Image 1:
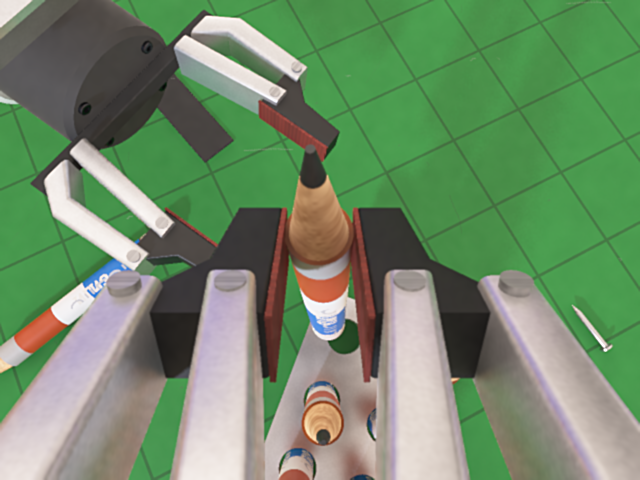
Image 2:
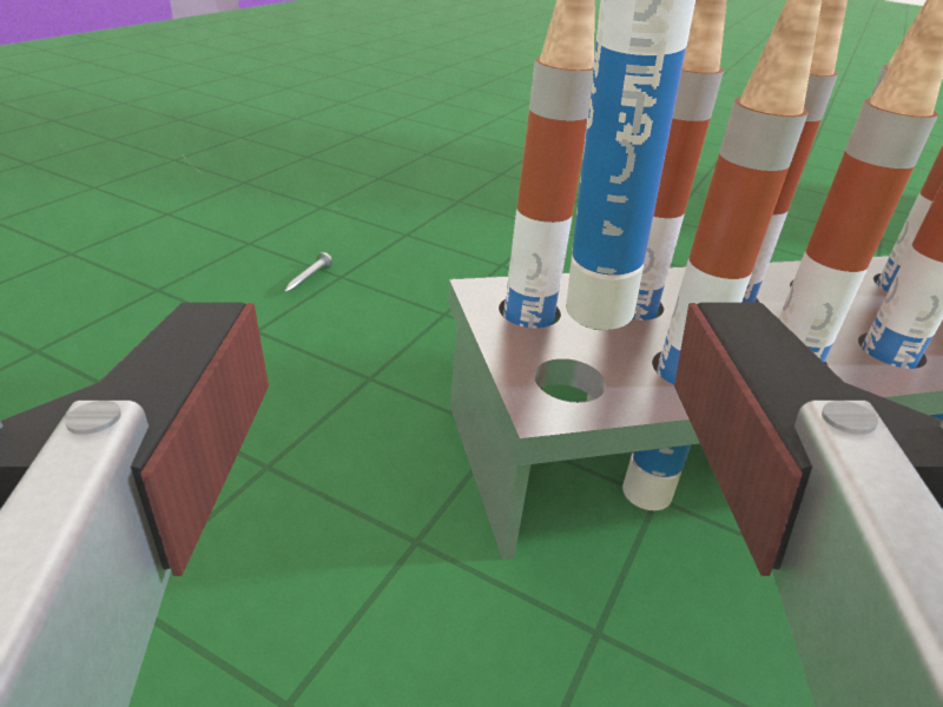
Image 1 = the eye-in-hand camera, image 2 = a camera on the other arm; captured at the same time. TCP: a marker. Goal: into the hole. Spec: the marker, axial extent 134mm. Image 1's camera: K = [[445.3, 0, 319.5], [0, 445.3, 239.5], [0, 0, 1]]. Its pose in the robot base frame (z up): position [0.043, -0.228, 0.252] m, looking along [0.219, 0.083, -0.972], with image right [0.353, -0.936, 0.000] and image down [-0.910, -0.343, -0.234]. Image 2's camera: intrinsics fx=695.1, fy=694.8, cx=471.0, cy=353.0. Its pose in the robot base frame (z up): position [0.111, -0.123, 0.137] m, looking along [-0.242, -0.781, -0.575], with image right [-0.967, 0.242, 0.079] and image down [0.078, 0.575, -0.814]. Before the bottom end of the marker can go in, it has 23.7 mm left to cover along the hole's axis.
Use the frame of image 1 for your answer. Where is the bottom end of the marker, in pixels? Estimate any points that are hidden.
[328, 323]
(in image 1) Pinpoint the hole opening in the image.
[344, 336]
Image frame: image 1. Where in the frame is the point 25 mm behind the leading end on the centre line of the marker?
[327, 312]
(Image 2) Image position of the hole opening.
[570, 379]
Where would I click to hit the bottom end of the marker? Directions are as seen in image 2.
[599, 312]
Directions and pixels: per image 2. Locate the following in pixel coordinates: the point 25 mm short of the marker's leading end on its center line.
[616, 197]
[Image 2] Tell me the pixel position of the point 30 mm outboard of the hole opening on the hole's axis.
[593, 262]
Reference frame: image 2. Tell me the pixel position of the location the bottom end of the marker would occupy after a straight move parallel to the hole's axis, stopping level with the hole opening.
[579, 405]
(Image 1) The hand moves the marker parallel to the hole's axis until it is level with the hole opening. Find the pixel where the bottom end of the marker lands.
[327, 326]
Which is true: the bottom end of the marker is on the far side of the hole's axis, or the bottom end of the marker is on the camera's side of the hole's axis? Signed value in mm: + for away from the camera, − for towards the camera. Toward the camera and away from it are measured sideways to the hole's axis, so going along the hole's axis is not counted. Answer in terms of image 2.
-9
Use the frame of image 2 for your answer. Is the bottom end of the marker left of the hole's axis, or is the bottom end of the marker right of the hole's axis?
right
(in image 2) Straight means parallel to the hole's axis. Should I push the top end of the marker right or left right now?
Right
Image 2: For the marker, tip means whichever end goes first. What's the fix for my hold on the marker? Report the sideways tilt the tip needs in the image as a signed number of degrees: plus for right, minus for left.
-3°
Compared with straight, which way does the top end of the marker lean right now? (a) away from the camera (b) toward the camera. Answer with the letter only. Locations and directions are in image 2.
b
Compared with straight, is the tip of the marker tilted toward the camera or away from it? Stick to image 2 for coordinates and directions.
The tip is tilted 6° away from the camera.
